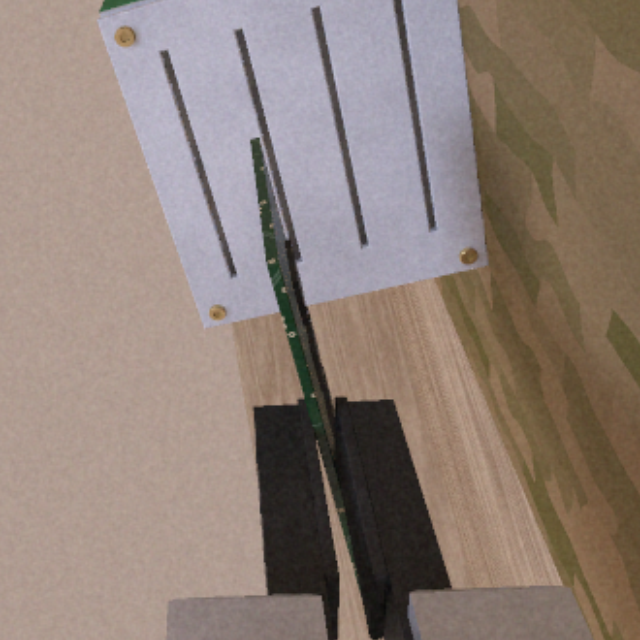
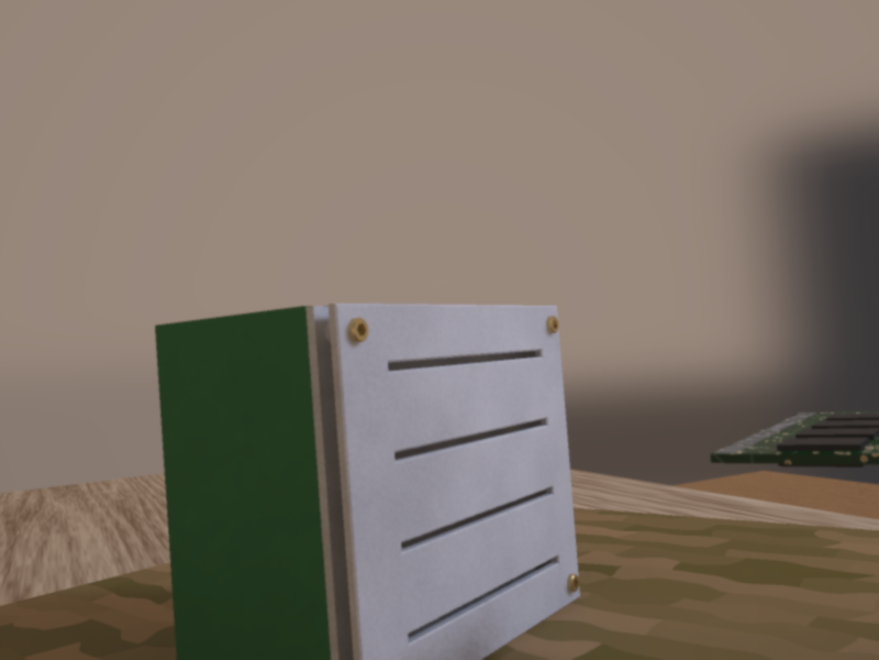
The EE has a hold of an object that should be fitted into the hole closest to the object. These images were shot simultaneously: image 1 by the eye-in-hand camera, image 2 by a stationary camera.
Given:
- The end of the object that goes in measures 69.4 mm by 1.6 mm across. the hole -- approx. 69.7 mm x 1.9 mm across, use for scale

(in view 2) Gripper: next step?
It's lined up and straight, so slide it straight in.
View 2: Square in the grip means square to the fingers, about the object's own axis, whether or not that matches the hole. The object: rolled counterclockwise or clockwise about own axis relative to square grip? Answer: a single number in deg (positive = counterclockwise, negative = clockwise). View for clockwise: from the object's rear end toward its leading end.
11
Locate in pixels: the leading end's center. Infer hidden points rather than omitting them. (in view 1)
[298, 300]
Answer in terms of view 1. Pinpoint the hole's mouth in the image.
[271, 156]
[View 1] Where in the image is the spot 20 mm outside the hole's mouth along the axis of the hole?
[277, 190]
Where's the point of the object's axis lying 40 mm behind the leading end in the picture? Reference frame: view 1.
[327, 458]
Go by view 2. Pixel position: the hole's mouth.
[482, 437]
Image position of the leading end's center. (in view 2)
[762, 433]
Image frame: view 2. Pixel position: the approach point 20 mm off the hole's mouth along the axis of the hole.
[555, 436]
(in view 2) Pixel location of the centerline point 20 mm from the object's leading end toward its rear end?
[872, 432]
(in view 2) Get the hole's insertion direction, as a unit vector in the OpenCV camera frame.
[-0.82, 0.08, 0.56]
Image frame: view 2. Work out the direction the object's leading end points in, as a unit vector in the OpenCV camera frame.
[-0.82, 0.08, 0.56]
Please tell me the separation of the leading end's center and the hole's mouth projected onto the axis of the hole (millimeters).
66.4 mm
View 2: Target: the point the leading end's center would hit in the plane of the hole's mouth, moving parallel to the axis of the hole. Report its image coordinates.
[482, 436]
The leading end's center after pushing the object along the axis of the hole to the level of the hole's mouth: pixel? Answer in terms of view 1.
[271, 156]
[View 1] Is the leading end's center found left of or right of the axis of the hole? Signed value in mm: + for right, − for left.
-0.1
